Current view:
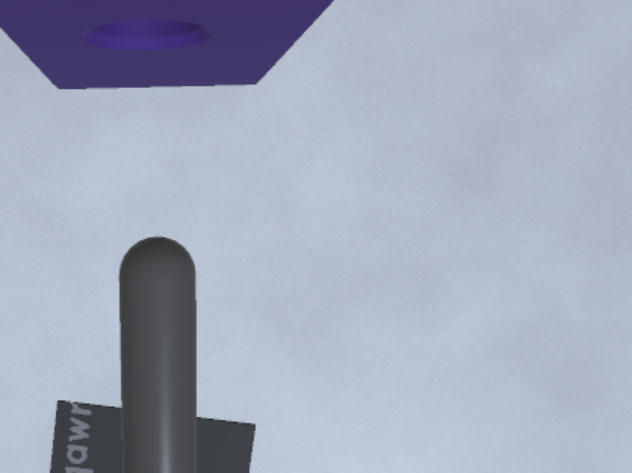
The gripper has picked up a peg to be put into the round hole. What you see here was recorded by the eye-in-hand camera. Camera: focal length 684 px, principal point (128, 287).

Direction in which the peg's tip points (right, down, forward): [-0.02, -0.99, -0.14]
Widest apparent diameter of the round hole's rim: 110 px
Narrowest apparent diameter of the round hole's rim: 25 px
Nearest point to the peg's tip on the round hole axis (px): (149, 241)
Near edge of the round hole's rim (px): (146, 23)

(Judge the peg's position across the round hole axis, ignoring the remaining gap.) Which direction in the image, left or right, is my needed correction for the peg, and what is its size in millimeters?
Left, 0.9 mm
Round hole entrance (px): (147, 36)
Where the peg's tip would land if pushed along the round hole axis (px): (154, 49)
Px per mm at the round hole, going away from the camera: 2.0
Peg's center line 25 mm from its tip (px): (159, 429)

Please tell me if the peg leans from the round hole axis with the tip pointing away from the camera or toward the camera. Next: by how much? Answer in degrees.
0°

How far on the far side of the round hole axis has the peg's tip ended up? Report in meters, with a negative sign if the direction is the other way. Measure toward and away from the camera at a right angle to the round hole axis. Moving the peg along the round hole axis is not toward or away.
0.0067
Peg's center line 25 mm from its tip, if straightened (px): (159, 429)
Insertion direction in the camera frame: [-0.02, -0.99, -0.14]
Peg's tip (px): (157, 237)
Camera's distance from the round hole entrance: 8.1 cm
